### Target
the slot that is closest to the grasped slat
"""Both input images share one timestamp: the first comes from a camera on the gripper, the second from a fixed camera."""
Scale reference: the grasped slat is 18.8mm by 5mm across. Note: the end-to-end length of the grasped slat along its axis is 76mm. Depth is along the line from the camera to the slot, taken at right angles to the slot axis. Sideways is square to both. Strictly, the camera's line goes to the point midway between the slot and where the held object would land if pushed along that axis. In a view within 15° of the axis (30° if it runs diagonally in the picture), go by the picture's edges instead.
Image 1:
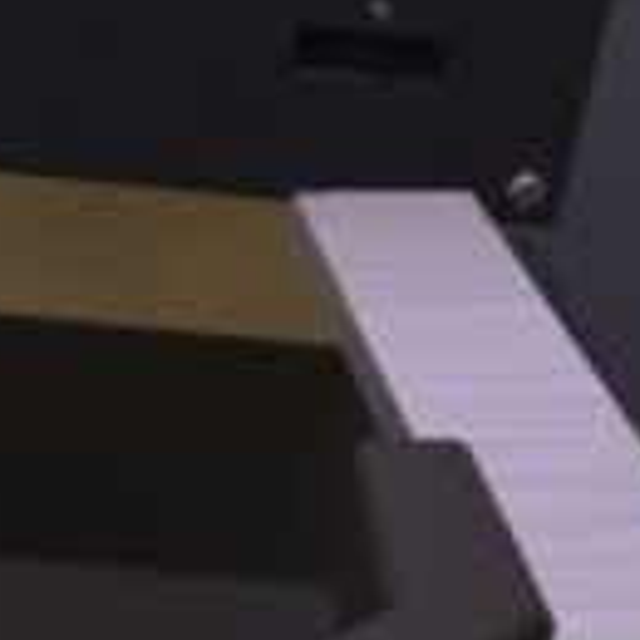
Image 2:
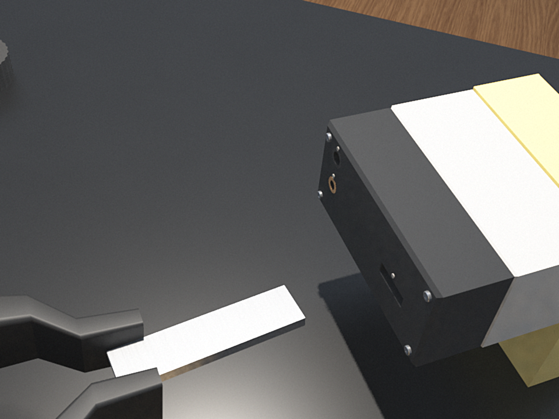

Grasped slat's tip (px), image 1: (378, 213)
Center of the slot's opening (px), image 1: (372, 55)
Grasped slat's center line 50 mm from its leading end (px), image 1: (531, 479)
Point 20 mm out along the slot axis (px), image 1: (401, 113)
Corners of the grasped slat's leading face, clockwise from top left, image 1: (293, 192), (469, 190), (462, 233), (288, 235)
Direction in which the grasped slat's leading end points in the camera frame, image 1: [-0.08, -0.48, 0.88]
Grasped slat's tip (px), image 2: (294, 304)
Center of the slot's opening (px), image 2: (390, 284)
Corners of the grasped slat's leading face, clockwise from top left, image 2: (284, 285), (305, 317), (305, 325), (284, 292)
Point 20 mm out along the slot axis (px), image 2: (347, 296)
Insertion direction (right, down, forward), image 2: [0.93, -0.22, 0.29]
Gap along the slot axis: 40.5 mm
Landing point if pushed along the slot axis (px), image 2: (383, 280)
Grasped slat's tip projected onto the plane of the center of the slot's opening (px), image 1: (323, 80)

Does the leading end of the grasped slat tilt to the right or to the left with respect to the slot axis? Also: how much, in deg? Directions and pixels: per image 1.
Left, 3 degrees

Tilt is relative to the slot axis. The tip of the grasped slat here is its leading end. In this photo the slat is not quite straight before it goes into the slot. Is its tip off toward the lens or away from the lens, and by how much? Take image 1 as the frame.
Toward the lens, 4°

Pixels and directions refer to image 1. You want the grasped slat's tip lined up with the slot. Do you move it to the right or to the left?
Right

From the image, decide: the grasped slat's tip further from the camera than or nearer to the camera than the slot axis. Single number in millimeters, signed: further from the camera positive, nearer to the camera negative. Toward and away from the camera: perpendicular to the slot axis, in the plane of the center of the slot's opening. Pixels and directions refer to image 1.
+0.3

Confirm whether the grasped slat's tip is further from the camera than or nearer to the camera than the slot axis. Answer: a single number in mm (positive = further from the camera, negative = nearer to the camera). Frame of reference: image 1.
+0.3

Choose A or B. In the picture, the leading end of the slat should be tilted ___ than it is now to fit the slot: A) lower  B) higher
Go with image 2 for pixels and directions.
A

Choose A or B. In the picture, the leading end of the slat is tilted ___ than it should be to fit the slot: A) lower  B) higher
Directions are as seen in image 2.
B
